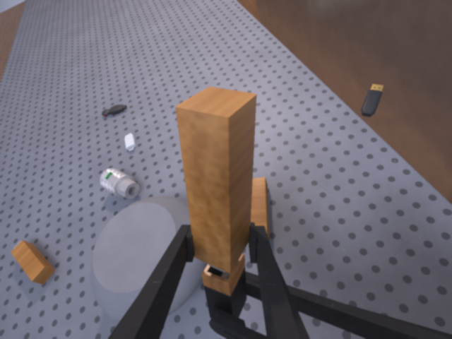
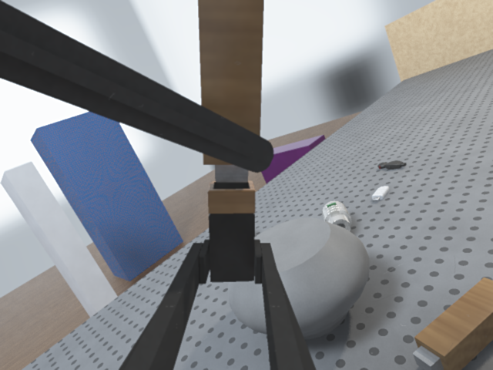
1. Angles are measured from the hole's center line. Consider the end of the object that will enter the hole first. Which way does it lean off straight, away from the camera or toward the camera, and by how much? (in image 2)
Away from the camera, 3°
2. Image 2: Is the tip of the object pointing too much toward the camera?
No
